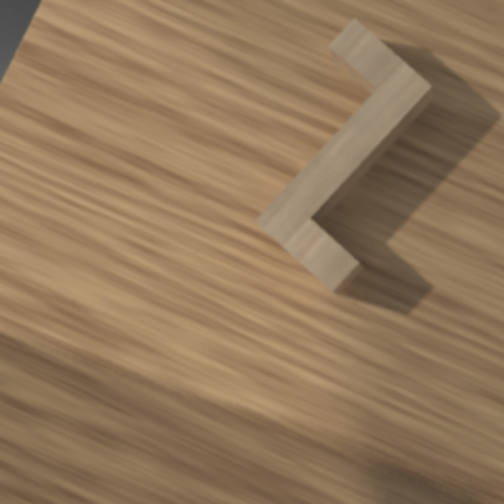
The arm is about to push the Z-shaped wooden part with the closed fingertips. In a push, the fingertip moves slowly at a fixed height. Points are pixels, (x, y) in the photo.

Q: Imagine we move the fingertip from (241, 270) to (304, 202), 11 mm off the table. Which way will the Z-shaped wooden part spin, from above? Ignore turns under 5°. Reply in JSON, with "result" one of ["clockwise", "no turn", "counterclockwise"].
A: {"result": "no turn"}
